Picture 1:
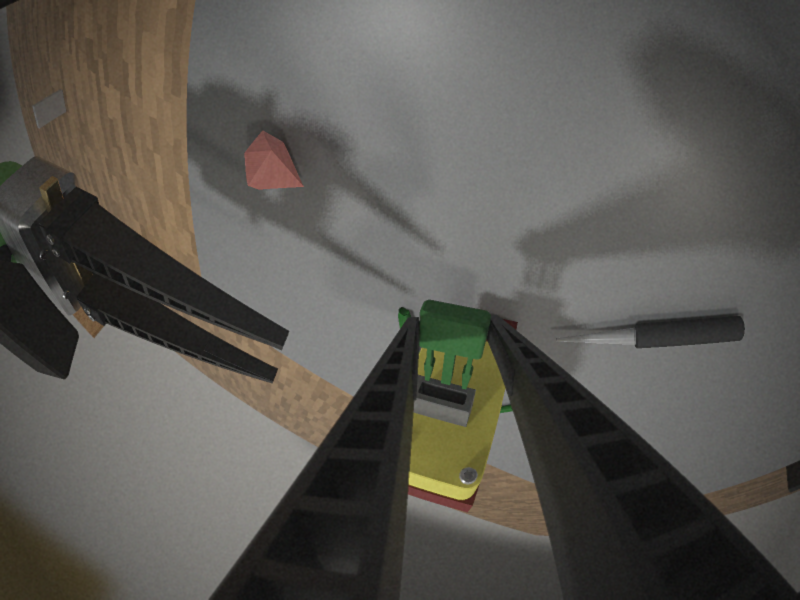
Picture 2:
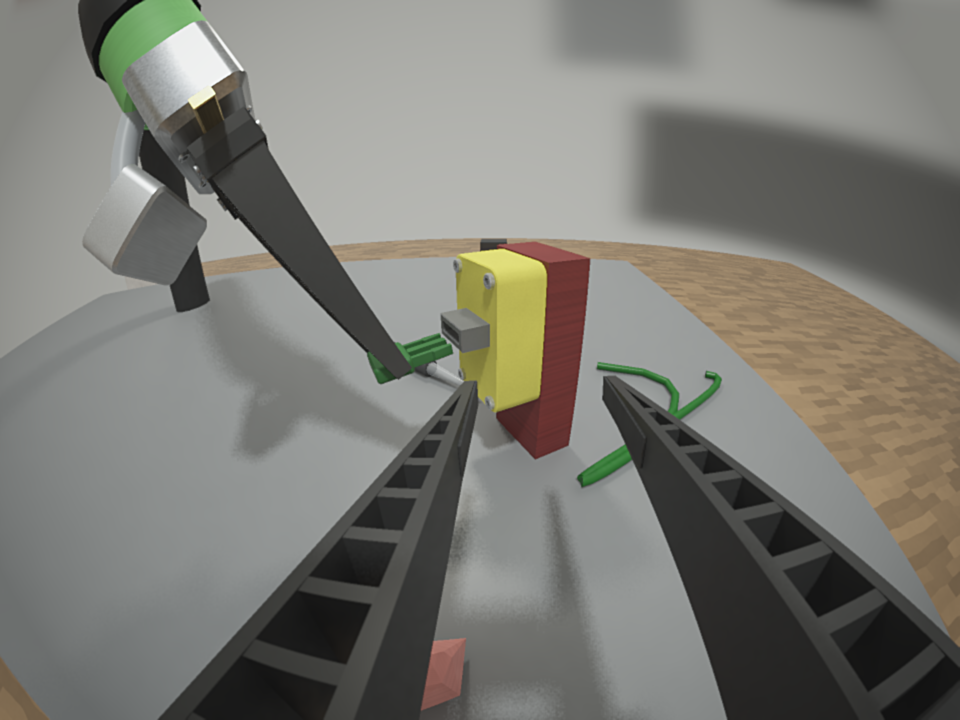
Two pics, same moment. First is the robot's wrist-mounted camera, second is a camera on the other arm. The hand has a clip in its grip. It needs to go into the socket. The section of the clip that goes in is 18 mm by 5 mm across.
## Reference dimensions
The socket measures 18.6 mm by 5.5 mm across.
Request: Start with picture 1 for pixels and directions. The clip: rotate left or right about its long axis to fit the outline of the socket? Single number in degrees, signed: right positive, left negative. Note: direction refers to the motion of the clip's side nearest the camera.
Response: -3
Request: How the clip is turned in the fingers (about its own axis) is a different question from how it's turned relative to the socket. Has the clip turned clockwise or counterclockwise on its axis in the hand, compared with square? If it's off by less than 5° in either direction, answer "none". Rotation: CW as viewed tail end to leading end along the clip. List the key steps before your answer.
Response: Across its leading end, its midline runs from (426, 375) to (467, 384)
Square in the fingers, that would run from (425, 379) to (467, 379)
So it's rolled about 16° clockwise
Final answer: Clockwise
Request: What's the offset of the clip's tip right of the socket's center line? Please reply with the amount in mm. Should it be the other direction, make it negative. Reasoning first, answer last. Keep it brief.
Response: Leading end at (446, 379), socket at (442, 393)
Gap along the axis ≈ 2.3 mm
Pushed straight in, it lands at (446, 382)
Its miss has a component of 3.5 px right
Scale that way ≈ 2.58 px/mm
Offset = 3.5 / 2.58 = 1.4 mm
Final answer: 1.4
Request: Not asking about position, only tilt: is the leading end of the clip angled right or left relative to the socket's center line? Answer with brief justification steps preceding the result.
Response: Leading end at (446, 379)
30 mm back along its center line: (454, 323)
If it were straight, that would be at (448, 331)
The difference has a component of 5.5 px right
At about 3.15 px/mm, that's 5.5 / 3.15 = 1.7 mm
Its tail end leans asin(1.7 / 30) = 3° that way, so its leading end points left
Final answer: Left
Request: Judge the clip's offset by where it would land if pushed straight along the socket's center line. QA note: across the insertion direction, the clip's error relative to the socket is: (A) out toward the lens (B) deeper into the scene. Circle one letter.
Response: B
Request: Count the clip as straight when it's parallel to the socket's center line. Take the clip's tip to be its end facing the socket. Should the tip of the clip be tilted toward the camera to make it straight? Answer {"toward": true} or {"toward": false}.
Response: {"toward": false}
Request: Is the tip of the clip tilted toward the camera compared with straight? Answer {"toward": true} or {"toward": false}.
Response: {"toward": true}
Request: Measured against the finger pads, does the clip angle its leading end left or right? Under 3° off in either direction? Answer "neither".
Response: Left
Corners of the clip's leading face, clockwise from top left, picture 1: (428, 370), (468, 379), (466, 389), (424, 380)
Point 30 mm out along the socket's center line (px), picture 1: (444, 347)
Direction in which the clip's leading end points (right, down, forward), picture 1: [0.02, 0.77, 0.64]
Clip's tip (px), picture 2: (446, 342)
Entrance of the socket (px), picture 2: (450, 332)
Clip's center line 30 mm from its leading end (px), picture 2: (383, 364)
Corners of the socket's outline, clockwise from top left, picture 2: (442, 319), (458, 334), (459, 345), (443, 330)
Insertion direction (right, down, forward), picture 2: [0.89, -0.23, 0.40]
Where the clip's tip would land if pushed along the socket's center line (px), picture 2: (450, 341)
